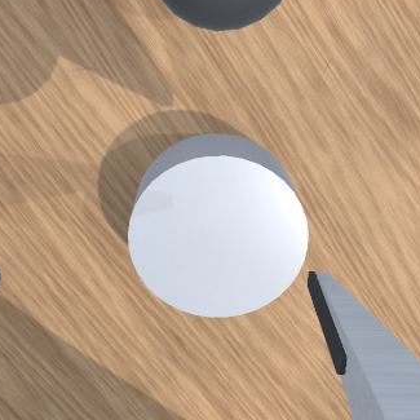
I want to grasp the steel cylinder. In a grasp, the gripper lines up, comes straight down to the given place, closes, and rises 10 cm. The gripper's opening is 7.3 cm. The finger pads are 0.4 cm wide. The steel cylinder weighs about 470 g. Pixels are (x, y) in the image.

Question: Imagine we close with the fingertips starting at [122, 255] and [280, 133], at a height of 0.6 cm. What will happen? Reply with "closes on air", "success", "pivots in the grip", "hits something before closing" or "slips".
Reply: success
